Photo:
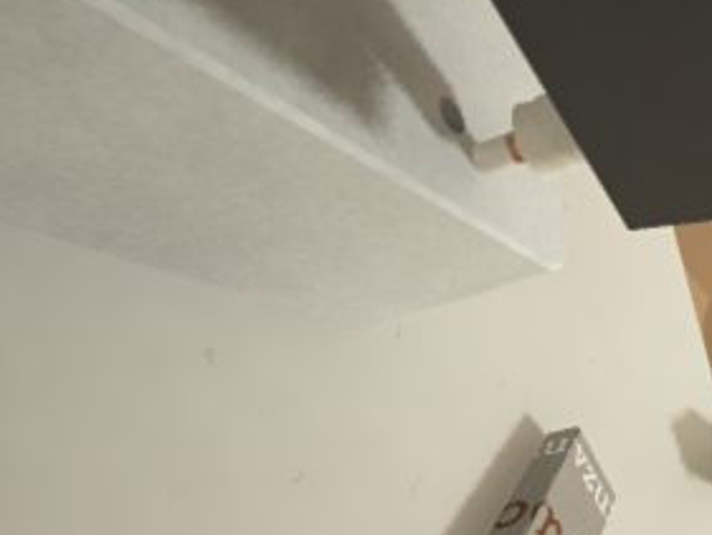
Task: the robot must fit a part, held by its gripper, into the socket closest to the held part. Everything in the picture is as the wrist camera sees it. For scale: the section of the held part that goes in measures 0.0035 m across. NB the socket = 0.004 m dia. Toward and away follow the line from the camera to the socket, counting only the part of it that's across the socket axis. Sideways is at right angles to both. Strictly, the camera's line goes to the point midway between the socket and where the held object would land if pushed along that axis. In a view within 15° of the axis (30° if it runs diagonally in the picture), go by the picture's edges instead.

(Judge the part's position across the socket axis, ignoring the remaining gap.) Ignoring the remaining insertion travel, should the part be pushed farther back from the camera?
No.
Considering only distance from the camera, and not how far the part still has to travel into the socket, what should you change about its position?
Move it closer to the camera
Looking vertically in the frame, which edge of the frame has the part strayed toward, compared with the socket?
The bottom edge
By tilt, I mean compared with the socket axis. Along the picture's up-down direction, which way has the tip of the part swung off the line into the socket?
Upward
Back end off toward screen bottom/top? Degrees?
Toward screen bottom, 2°
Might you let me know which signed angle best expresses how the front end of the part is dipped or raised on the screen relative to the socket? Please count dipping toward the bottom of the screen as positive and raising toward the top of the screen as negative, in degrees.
-2°
